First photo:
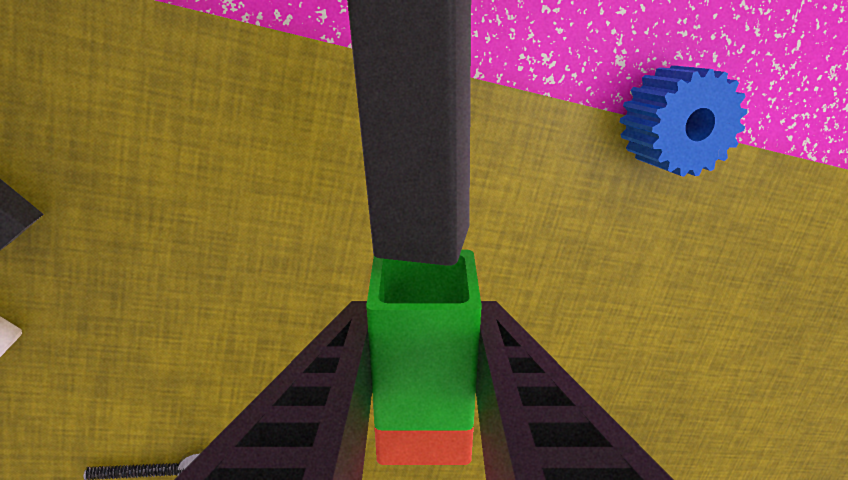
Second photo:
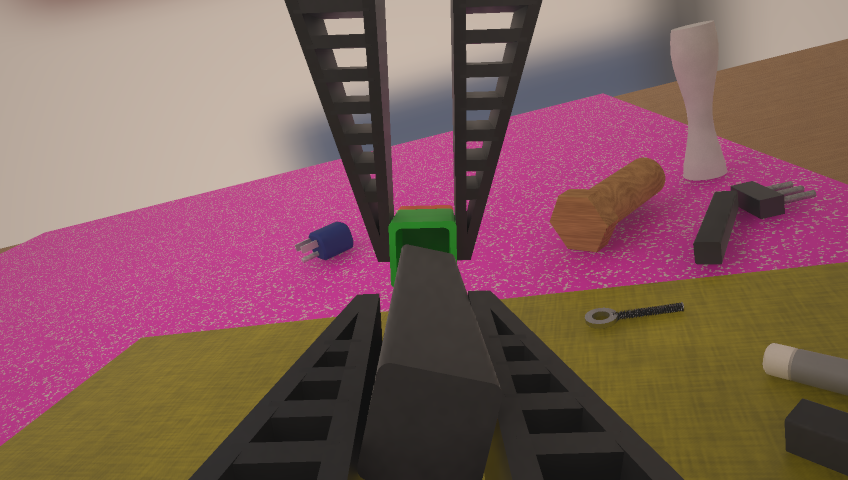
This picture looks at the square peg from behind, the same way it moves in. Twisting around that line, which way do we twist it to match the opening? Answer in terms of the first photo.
Counterclockwise.
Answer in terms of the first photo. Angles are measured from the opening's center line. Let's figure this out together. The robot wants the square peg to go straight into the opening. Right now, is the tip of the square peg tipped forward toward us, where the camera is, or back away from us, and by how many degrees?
Back away from us, 2 degrees.
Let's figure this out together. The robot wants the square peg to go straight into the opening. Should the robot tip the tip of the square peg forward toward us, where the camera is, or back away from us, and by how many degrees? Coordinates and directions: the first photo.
Forward toward us, 2 degrees.
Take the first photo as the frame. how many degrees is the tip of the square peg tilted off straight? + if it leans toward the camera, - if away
-2°
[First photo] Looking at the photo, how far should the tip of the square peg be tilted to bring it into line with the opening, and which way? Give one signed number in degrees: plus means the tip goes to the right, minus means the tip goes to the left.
-2°
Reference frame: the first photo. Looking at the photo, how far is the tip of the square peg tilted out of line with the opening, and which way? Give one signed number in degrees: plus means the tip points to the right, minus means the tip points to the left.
2°
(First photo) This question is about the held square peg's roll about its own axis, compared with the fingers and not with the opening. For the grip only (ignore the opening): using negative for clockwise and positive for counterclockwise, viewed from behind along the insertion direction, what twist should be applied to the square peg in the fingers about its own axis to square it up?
14°
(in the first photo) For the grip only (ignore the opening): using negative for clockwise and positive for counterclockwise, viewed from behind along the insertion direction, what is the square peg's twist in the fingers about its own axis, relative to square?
-14°
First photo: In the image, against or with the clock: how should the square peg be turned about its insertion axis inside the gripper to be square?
against the clock
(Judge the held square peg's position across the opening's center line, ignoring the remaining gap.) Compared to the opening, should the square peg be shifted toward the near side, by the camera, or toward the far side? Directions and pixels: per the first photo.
Toward the near side, 4.3 mm.
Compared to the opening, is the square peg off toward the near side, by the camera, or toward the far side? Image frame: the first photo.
Toward the far side, 4.3 mm.
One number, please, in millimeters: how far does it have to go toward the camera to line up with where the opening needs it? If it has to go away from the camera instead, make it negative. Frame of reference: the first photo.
+4.3 mm
